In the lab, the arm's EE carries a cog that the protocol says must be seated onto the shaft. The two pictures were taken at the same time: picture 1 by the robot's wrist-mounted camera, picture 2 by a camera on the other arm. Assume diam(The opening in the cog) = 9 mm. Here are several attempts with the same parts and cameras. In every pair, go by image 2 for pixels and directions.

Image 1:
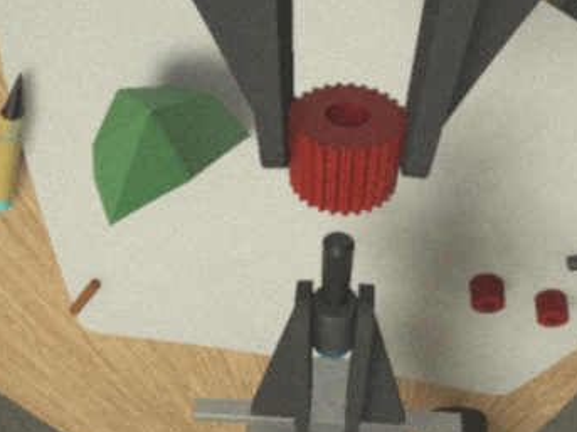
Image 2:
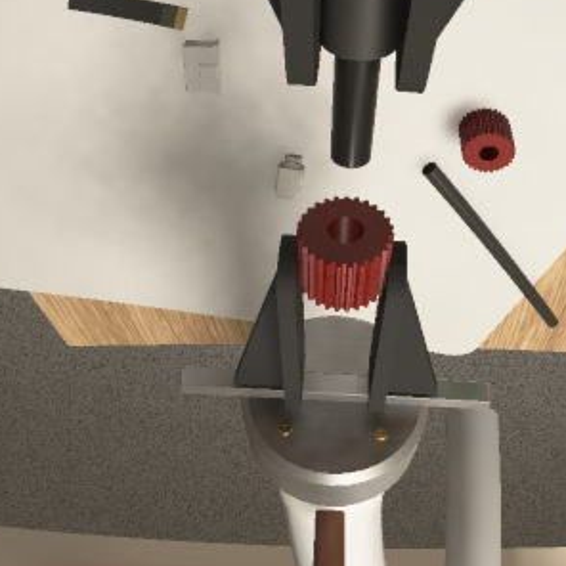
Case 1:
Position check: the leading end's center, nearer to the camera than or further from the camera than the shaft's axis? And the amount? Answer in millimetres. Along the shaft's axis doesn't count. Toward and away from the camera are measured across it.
0.0 mm
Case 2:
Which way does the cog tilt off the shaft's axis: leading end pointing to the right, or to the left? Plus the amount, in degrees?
0.0°
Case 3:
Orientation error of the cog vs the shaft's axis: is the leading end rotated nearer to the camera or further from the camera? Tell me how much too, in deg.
0.0°

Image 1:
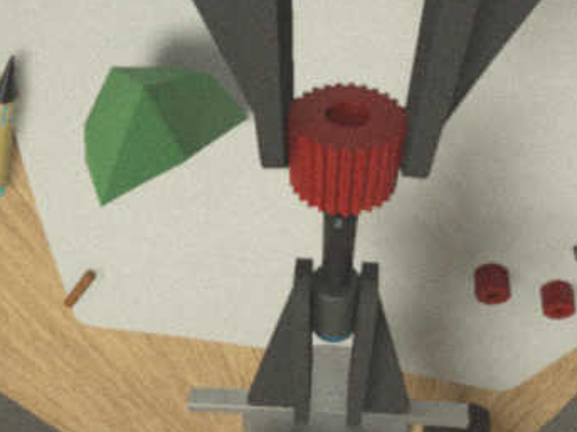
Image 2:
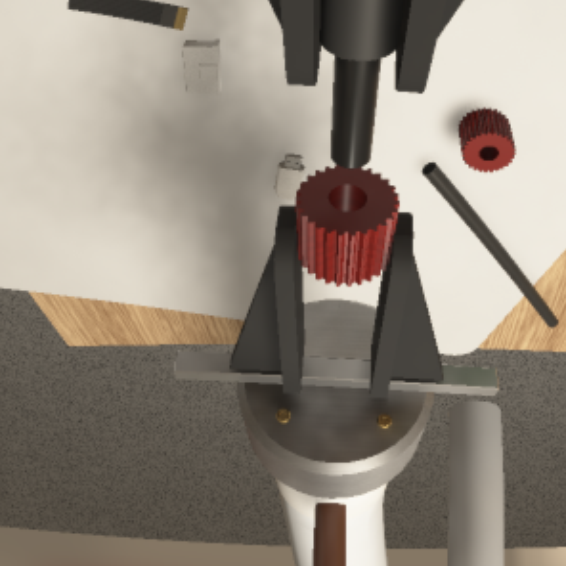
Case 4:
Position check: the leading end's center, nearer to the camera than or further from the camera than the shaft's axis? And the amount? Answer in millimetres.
Nearer, 0.1 mm
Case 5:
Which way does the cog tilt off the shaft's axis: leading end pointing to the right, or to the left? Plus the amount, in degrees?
0.0°
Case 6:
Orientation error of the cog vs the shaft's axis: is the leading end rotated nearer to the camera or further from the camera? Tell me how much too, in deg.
Further, 0.2°

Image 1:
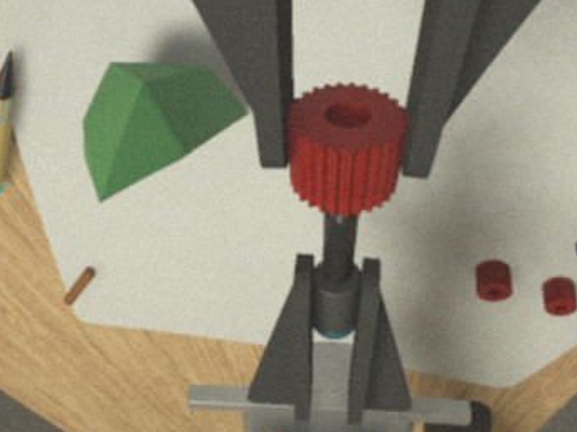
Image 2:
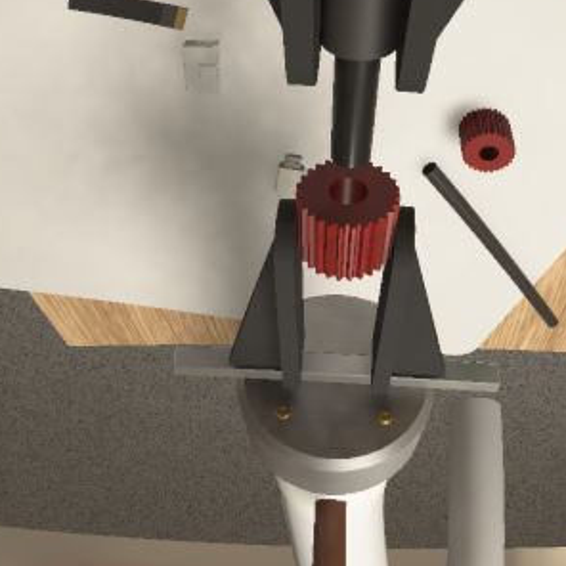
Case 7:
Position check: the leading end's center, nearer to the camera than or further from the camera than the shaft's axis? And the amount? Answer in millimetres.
Further, 0.1 mm
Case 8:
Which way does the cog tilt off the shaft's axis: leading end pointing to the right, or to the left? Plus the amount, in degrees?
Left, 0.1°
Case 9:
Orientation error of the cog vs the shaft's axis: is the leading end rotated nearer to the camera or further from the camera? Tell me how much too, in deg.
Further, 0.4°

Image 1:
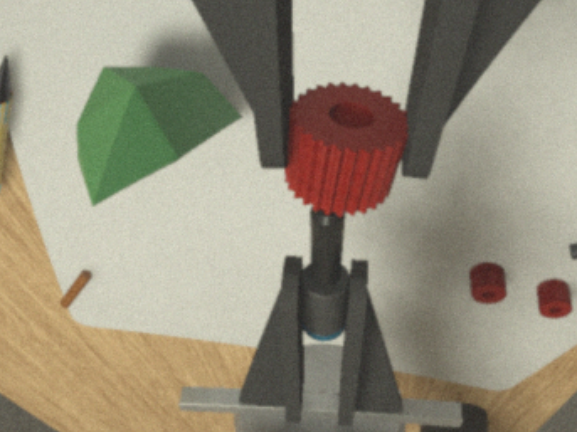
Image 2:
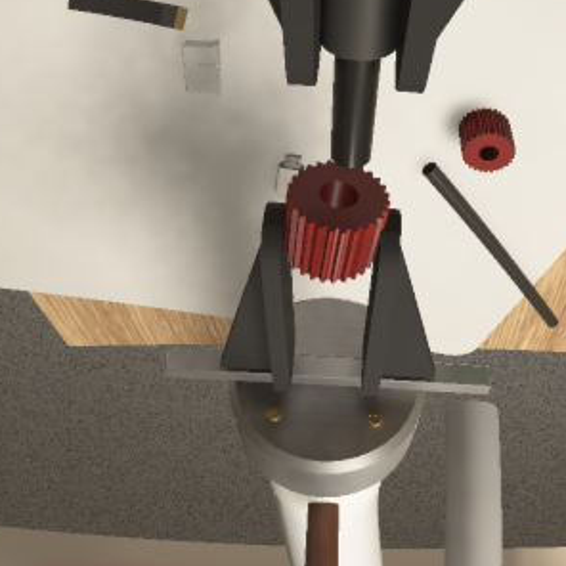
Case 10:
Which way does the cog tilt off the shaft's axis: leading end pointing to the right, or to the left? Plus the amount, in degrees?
Right, 5.6°
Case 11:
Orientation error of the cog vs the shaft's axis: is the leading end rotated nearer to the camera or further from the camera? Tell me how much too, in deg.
0.0°

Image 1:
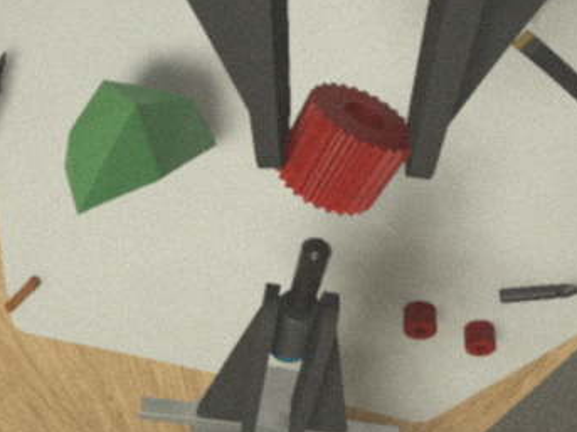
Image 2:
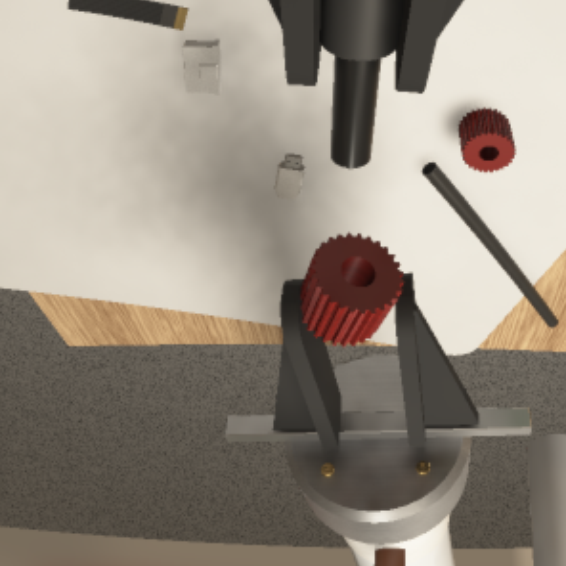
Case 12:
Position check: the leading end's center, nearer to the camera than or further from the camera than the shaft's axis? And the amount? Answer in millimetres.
Nearer, 6.9 mm
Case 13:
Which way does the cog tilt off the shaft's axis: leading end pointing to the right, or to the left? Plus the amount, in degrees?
Right, 12.4°
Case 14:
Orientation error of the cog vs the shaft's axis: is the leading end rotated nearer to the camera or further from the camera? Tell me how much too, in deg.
Nearer, 4.2°

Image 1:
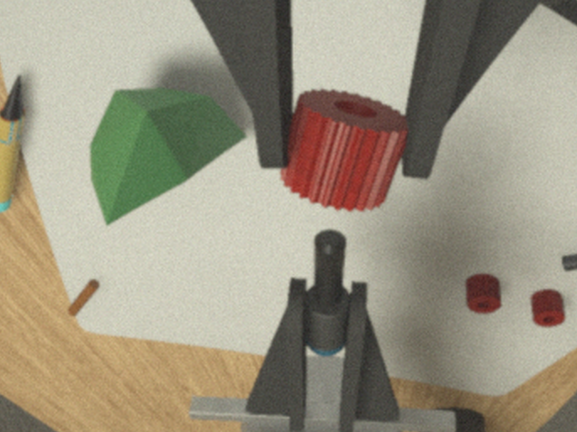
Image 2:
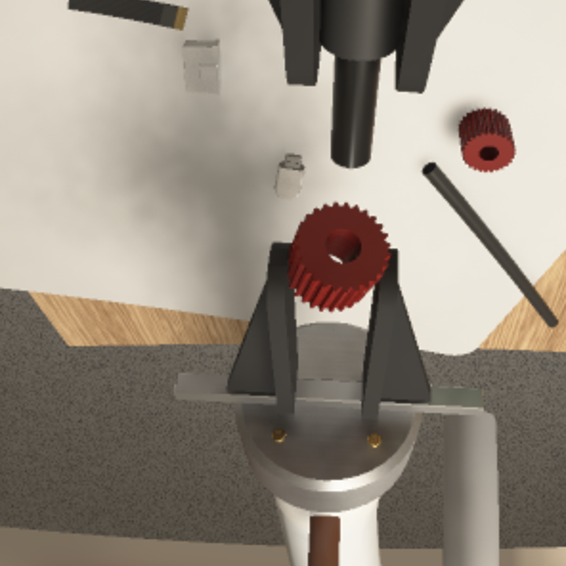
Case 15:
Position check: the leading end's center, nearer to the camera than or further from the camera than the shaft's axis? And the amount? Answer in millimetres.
Nearer, 4.1 mm
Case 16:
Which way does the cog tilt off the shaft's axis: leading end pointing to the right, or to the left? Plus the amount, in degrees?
Right, 11.1°
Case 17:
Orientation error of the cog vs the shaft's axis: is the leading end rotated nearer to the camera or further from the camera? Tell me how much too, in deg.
Nearer, 18.3°
